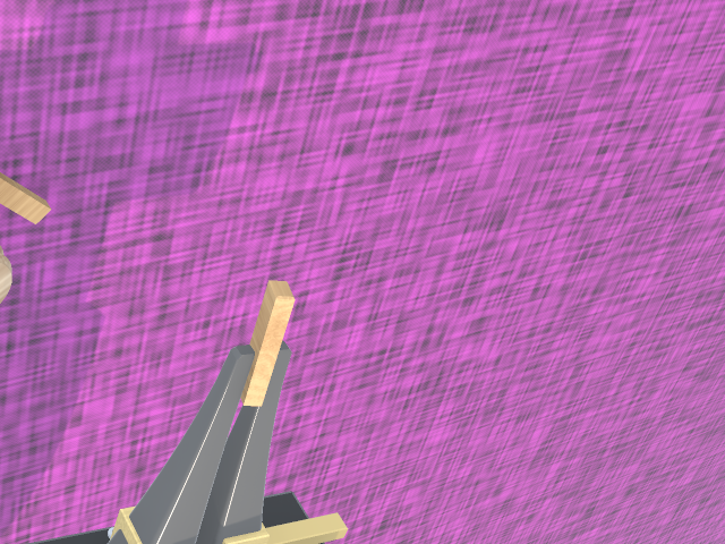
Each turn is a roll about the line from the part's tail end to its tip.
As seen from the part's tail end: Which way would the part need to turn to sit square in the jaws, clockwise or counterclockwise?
clockwise
